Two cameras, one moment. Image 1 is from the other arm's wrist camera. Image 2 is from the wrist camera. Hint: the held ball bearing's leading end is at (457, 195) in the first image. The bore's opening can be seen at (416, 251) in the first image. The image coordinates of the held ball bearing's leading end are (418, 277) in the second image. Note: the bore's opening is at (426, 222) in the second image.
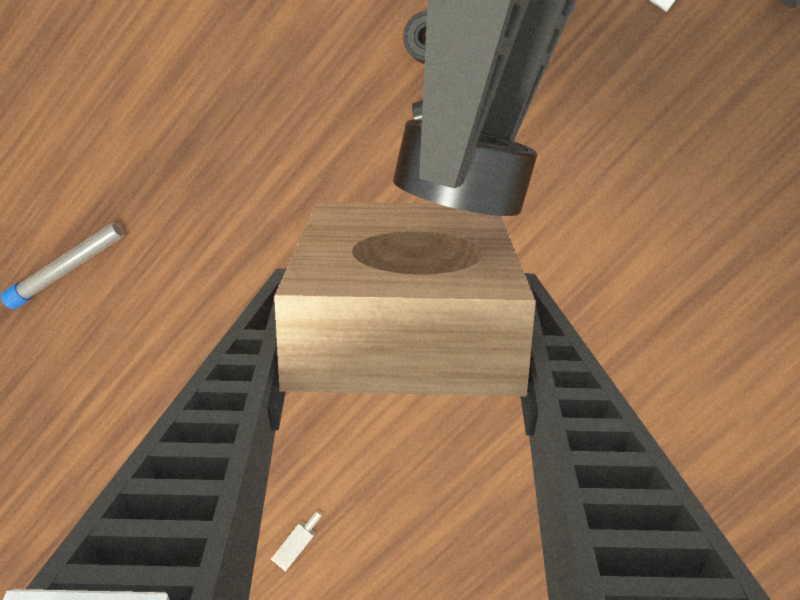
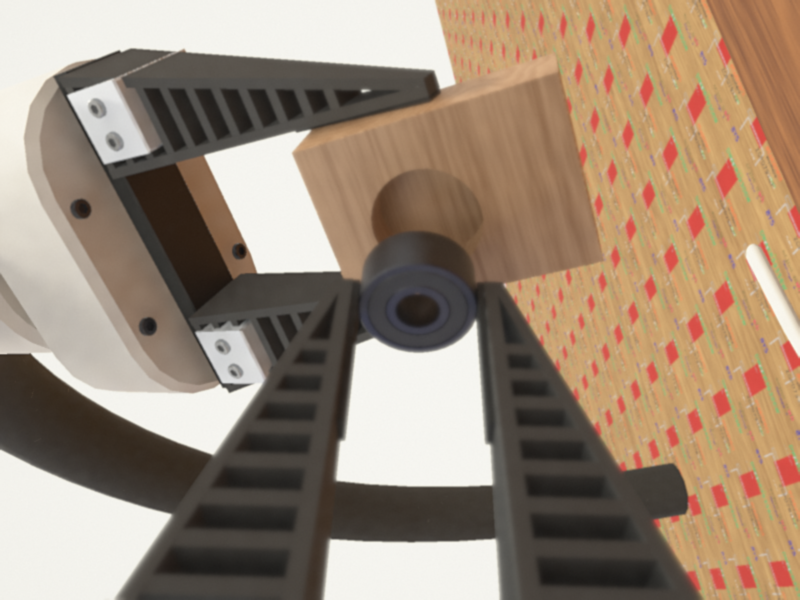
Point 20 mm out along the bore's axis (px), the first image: (420, 133)
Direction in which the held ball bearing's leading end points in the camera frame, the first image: [-0.22, 0.92, 0.33]
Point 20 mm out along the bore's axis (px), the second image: (412, 269)
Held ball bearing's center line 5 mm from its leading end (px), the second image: (418, 294)
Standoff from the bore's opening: 10.6 mm
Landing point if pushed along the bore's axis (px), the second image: (425, 253)
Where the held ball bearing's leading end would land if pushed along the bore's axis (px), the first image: (454, 256)
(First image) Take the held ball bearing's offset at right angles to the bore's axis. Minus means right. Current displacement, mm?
-6.3 mm
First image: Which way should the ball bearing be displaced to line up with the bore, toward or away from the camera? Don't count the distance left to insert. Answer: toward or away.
away
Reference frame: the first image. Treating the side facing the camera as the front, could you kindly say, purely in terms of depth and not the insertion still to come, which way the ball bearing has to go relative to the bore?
Toward the back
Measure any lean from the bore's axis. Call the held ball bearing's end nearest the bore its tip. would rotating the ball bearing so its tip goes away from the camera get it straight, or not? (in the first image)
yes
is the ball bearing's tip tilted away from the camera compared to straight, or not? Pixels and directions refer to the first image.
no
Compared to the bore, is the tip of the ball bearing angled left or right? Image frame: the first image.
Left.
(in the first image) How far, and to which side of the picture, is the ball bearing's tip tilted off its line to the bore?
12° to the left
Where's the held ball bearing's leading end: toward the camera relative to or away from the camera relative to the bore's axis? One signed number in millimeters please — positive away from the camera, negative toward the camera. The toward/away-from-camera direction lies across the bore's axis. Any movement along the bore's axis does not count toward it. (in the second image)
6.5
